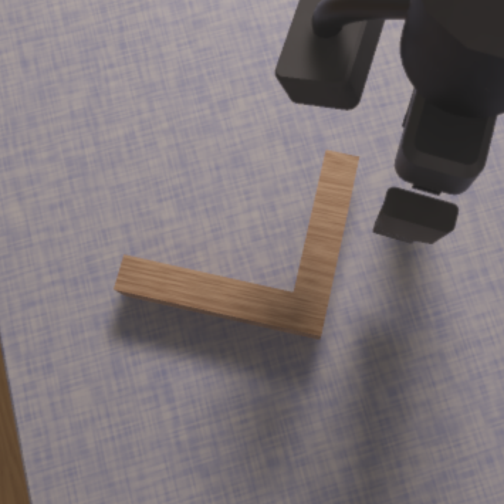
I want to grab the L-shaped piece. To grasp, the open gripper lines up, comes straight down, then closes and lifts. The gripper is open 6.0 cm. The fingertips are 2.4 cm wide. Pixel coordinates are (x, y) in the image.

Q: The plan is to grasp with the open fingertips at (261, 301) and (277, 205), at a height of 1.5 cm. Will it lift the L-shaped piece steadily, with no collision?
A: No
